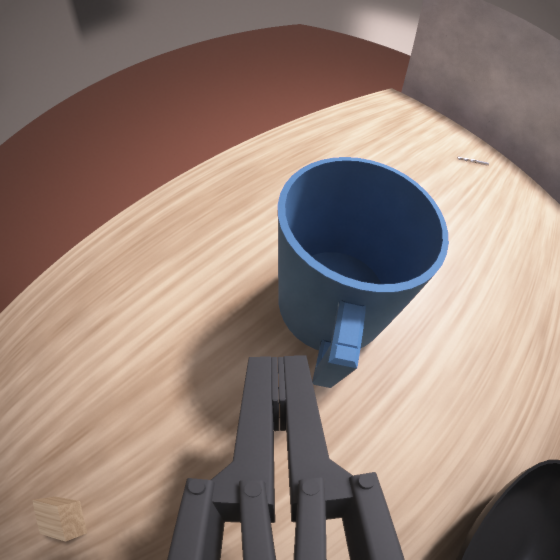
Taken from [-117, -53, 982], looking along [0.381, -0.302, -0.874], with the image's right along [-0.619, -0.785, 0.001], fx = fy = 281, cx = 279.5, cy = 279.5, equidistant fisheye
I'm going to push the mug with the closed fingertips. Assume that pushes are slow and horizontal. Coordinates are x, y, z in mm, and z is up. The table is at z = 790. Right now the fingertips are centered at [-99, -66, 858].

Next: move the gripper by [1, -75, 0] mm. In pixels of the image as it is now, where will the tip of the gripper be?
[389, 279]

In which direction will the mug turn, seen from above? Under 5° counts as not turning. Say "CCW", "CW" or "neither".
CCW

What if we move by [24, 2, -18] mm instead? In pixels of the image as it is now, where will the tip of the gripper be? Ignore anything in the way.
[246, 346]

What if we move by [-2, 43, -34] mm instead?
[217, 431]

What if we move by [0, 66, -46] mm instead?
[190, 448]

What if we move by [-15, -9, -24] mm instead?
[309, 392]

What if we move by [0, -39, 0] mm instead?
[342, 322]

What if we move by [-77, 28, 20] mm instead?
[349, 557]

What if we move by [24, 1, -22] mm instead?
[249, 346]
